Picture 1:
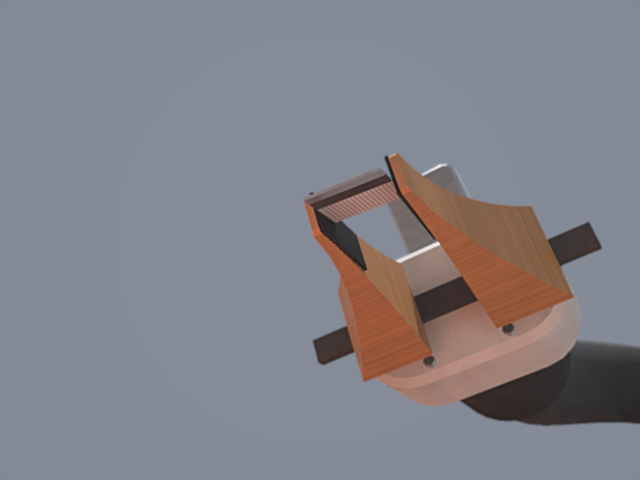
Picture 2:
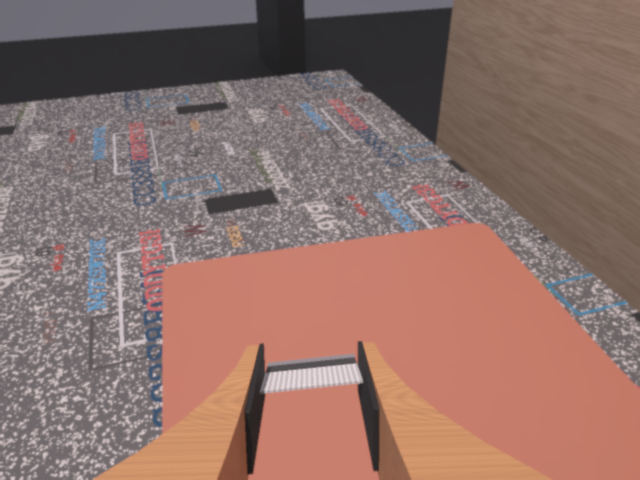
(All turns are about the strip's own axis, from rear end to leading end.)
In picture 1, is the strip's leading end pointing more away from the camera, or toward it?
toward
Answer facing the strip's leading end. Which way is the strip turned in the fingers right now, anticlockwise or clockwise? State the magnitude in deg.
5° clockwise
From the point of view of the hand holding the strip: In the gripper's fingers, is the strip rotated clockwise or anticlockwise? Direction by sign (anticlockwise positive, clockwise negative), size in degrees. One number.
5
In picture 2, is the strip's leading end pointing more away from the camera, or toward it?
away
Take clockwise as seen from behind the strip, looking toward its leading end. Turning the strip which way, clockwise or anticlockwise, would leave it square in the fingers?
clockwise
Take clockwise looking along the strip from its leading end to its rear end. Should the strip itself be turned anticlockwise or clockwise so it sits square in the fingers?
anticlockwise
